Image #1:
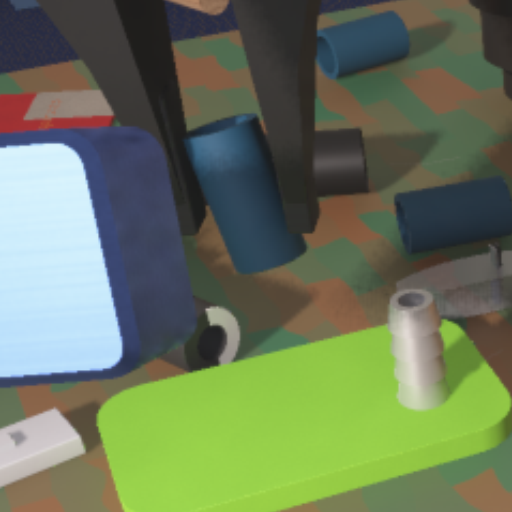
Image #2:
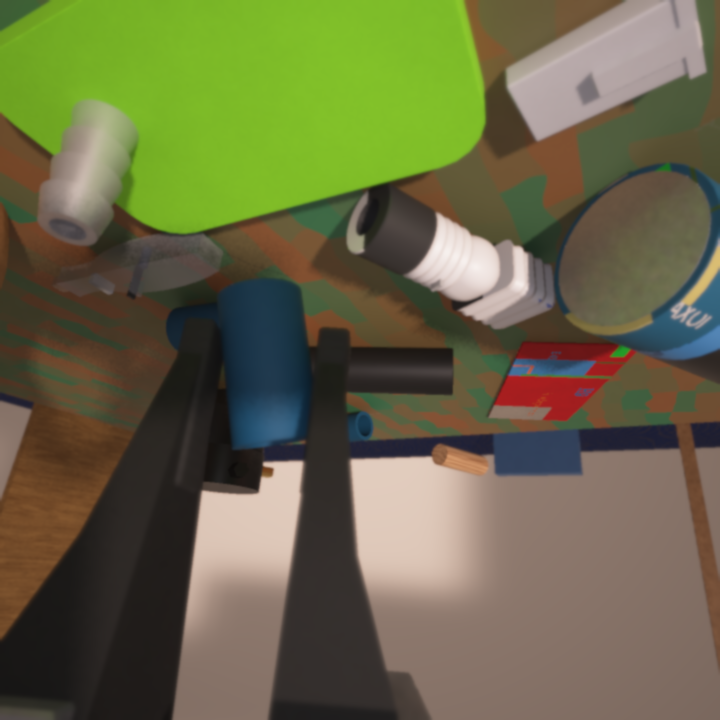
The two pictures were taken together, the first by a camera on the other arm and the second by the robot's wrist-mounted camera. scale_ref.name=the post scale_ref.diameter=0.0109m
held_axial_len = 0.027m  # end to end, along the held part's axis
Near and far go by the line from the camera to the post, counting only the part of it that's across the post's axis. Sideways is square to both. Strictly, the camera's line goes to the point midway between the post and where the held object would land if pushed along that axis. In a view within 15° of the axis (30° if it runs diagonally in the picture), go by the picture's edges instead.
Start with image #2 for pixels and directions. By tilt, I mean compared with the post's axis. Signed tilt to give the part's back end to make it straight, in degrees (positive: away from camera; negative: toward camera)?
-4°

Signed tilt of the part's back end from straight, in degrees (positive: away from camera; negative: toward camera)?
+4°

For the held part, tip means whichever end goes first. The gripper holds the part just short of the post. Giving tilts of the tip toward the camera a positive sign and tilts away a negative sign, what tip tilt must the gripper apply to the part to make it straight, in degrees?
-4°

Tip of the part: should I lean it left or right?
Right.

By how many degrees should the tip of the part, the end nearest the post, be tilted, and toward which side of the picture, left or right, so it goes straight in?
16° to the right

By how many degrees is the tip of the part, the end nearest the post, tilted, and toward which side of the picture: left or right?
16° to the left

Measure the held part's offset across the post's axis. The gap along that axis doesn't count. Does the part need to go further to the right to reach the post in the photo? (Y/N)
N

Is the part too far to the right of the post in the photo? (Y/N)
Y

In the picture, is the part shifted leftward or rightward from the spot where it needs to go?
It's shifted rightward.
